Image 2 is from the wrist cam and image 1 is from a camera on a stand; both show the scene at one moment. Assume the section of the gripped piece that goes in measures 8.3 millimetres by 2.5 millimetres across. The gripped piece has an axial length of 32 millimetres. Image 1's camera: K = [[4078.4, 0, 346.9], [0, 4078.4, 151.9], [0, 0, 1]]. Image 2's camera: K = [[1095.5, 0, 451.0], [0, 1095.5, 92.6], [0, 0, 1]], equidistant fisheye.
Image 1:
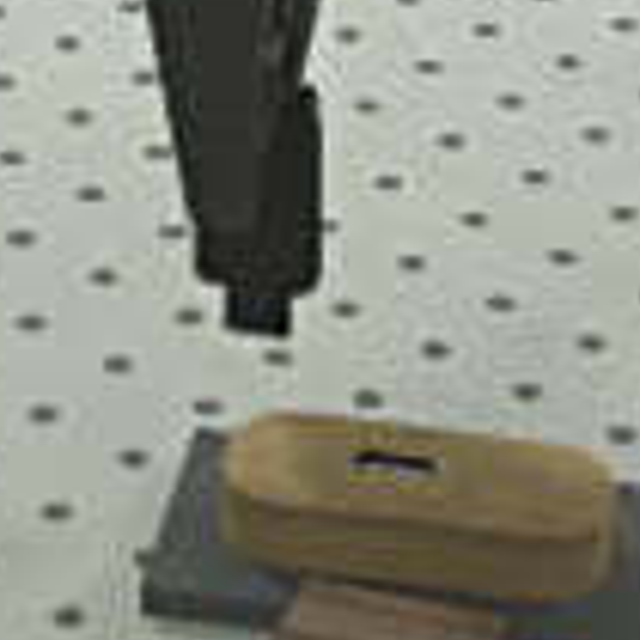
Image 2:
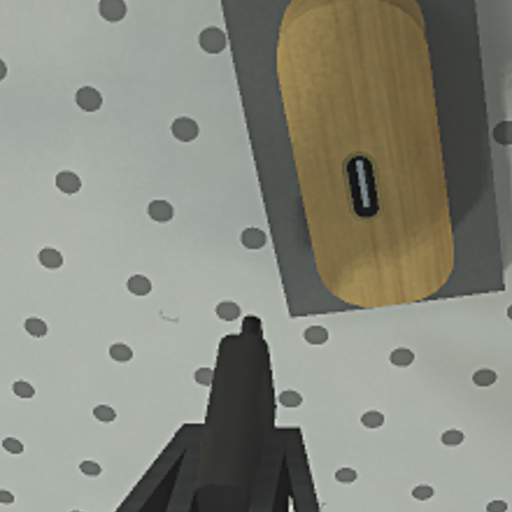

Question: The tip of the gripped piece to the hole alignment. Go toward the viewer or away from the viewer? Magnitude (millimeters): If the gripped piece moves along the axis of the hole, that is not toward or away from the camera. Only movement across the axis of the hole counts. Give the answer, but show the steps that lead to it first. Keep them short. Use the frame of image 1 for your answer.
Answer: Image 1: tip at [257, 331], hole at [394, 462]
Image 2: tip at [254, 338], hole at [362, 187]
Let g be the gap along the axis, d the offset away from image 1's camera, and s the offset to the right in image 1
s ≈ -16.0 mm
In image 1 it looks 14.0 mm out along the axis: 0.81 g + 0.58 d + 0.01 s = 14.0
In image 2 it looks -14.7 mm across the axis (right is positive): -0.96 d - 0.27 s = -14.7
Solving: g = 3.3 mm, d = 19.8 mm
So: 19.8 mm toward
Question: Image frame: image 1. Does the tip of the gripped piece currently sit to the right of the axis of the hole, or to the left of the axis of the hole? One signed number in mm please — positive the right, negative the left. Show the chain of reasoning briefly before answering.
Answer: Tip at [257, 331], hole at [394, 462]
Gap along the axis ≈ 3.3 mm
Pushed straight in, it lands at [256, 355]
Its miss has a component of 142.5 px to the left
Scale that way ≈ 8.88 px/mm
Offset = 142.5 / 8.88 = 16.0 mm
So: -16.0
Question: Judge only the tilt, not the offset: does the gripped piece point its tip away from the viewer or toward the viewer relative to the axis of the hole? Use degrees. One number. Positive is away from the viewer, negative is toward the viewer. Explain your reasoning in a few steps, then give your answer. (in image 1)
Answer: If it were straight, the gripped piece would be seen about 56° from end-on
It's seen about 59° from end-on
Its tail end leans 59 - 56 = 3° away from the viewer, so its tip points toward the viewer
So: -3
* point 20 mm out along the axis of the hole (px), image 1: [402, 312]
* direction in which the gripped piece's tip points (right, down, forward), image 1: [-0.02, 0.88, 0.48]
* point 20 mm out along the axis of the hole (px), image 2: [365, 282]
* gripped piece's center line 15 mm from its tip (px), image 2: [242, 418]
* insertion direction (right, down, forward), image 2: [-0.08, -0.44, 0.90]
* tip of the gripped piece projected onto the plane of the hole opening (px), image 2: [256, 322]
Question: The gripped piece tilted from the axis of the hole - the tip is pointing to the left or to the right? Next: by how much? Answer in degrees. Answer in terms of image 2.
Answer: 2° right
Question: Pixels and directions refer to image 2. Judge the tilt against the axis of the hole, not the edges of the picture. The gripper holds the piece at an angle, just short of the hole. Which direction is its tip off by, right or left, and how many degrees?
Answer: Right, 2 degrees
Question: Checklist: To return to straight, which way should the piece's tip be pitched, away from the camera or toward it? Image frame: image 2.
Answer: The tip should be pitched 2° away from the camera.
